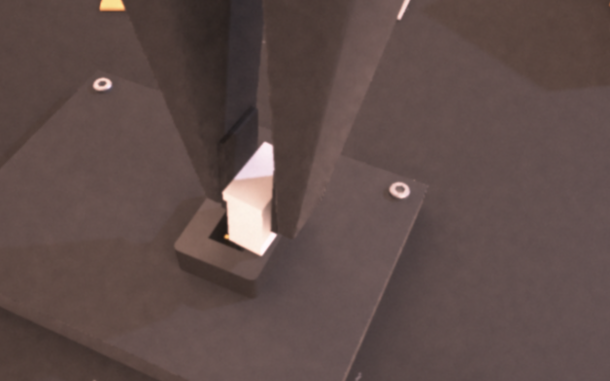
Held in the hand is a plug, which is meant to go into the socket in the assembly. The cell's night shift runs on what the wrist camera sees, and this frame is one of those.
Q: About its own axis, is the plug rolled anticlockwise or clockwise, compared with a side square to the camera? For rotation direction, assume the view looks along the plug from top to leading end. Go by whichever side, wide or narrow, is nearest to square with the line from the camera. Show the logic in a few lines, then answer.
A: Across its leading end, its midline runs from (246, 218) to (277, 234)
Square to the camera, that would run from (243, 225) to (280, 226)
So it's rolled about 30° clockwise
Answer: clockwise
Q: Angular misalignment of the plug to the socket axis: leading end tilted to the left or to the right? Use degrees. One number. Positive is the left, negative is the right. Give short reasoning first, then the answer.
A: Leading end at (261, 226)
10 mm back along its center line: (262, 194)
If it were straight, that would be at (261, 193)
The difference has a component of 1.3 px to the right
At about 5.24 px/mm, that's 1.3 / 5.24 = 0.2 mm
Its top leans asin(0.2 / 10) = 1° that way, so its leading end points to the left
Answer: 1
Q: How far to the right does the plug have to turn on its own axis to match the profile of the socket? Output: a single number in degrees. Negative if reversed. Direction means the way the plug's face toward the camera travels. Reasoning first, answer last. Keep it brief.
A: Across its leading end, its midline runs from (246, 218) to (277, 234)
Matched to the socket, that would run from (245, 219) to (278, 232)
So it's rolled about 5° to the left
Answer: 5
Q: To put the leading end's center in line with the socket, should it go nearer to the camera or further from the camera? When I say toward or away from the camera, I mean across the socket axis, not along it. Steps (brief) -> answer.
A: Leading end at (261, 226), socket at (240, 221)
Gap along the axis ≈ 0.3 mm
Pushed straight in, it lands at (261, 227)
Its miss has a component of 6.4 px nearer to the camera
Scale that way ≈ 3.84 px/mm
Offset = 6.4 / 3.84 = 1.7 mm
Answer: further
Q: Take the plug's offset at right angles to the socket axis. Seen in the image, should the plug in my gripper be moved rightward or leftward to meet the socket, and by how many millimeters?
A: Leftward, 4.4 mm
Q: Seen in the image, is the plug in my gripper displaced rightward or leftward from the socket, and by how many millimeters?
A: Rightward, 4.4 mm
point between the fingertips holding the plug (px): (263, 202)
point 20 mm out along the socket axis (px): (235, 151)
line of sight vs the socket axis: 38 degrees
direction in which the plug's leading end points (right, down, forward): [-0.06, 0.51, 0.86]
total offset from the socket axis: 4.7 mm
